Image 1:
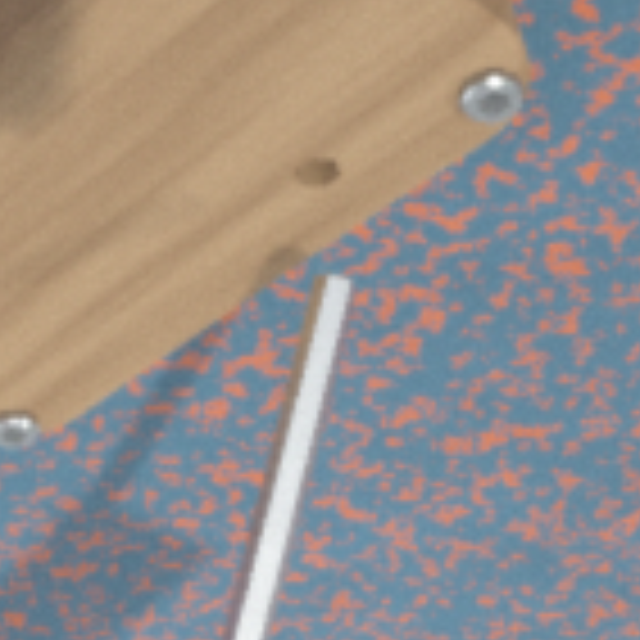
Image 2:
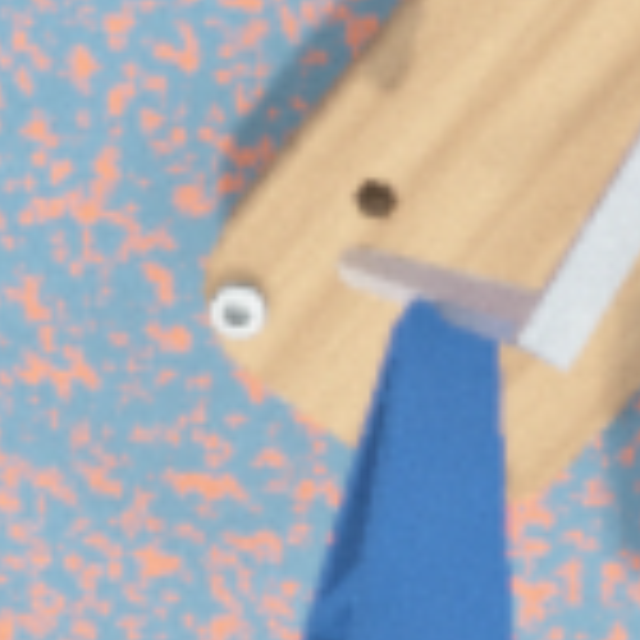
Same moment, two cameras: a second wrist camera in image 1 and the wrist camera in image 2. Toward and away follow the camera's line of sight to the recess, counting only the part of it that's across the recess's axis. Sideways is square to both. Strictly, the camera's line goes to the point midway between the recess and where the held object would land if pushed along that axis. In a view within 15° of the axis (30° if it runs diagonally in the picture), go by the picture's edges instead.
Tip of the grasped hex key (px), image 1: [337, 280]
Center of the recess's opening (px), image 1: [317, 173]
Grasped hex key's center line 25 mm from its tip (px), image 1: [263, 567]
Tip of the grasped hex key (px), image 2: [355, 264]
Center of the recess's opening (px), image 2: [376, 199]
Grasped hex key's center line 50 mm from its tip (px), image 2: [466, 299]
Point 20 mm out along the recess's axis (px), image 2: [342, 294]
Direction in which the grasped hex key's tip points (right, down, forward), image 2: [-0.26, 0.06, 0.96]
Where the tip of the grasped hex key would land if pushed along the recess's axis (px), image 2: [376, 206]
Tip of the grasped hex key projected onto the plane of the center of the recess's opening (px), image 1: [318, 168]

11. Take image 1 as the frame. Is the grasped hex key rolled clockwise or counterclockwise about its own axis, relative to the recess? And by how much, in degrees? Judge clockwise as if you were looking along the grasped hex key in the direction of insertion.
Can't tell exactly from this view: somewhere between 11.0° clockwise and 27.0° counterclockwise. I'd look again from closer, or from another side.

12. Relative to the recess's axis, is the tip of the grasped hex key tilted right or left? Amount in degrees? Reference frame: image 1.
Right, 21.3°

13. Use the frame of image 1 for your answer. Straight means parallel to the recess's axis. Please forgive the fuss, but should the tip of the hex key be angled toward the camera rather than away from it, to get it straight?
No

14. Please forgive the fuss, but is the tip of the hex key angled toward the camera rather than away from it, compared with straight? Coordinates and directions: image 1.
Yes
